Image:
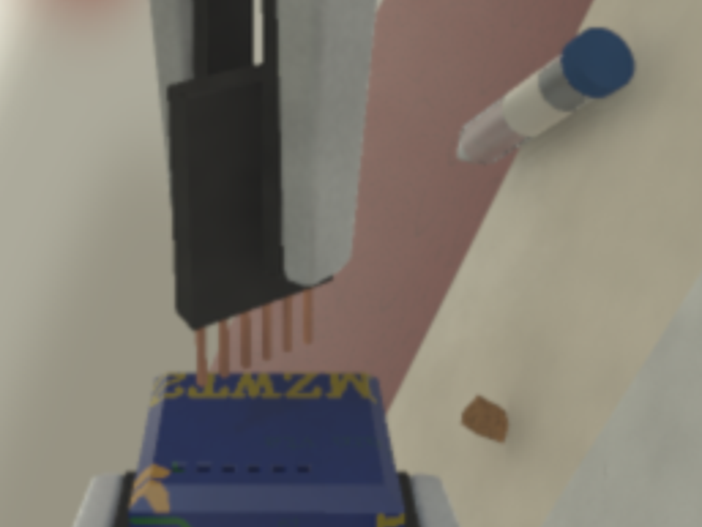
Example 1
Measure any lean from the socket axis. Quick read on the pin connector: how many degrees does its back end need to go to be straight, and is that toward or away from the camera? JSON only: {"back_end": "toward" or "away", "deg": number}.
{"back_end": "away", "deg": 7}
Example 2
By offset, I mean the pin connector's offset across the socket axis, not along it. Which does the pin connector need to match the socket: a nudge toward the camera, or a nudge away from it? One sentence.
It needs a nudge toward the camera.
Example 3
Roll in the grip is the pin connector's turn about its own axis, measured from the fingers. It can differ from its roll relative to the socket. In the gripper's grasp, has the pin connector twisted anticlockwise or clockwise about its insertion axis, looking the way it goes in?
Clockwise
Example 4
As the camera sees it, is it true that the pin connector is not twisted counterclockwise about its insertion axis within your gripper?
Yes
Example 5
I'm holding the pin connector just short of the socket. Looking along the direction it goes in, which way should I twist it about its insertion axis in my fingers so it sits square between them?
Counterclockwise
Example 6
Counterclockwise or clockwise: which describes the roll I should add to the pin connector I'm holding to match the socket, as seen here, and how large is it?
Clockwise, 32°.
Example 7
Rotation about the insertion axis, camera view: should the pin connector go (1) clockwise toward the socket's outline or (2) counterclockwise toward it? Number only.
1
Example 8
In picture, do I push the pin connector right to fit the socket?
No
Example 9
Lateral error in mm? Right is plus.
1.6 mm
